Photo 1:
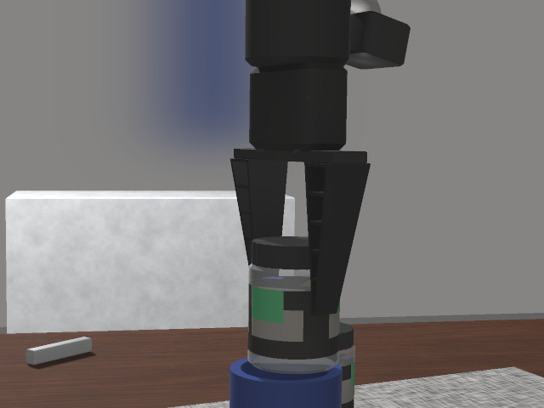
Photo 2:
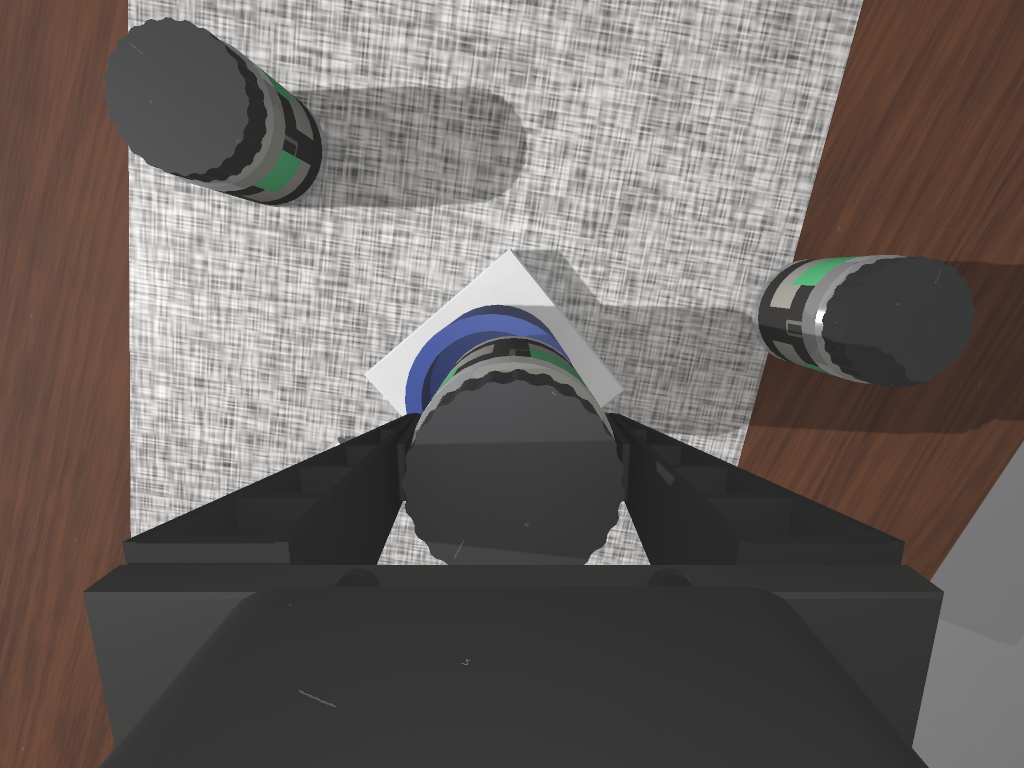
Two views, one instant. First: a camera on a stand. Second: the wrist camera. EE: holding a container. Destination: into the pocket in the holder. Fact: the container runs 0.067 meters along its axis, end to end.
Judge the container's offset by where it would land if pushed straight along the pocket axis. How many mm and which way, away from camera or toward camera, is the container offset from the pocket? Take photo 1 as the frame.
6.3 mm toward the camera.
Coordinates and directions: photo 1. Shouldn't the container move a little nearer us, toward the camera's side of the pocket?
No
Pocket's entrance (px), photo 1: (286, 367)
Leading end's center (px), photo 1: (293, 363)
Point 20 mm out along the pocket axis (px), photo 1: (286, 332)
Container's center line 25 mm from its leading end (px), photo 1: (293, 317)
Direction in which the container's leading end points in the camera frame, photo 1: [-0.01, 1.00, 0.08]
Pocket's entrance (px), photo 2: (492, 402)
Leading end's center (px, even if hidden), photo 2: (513, 406)
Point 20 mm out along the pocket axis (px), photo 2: (489, 418)
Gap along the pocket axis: 4.4 mm
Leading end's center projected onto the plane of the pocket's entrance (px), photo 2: (513, 403)
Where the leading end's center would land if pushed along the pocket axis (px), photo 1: (293, 371)
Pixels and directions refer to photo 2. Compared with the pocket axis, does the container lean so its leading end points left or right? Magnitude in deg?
0°
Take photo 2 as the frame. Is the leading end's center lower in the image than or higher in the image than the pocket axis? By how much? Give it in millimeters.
0.4 mm lower
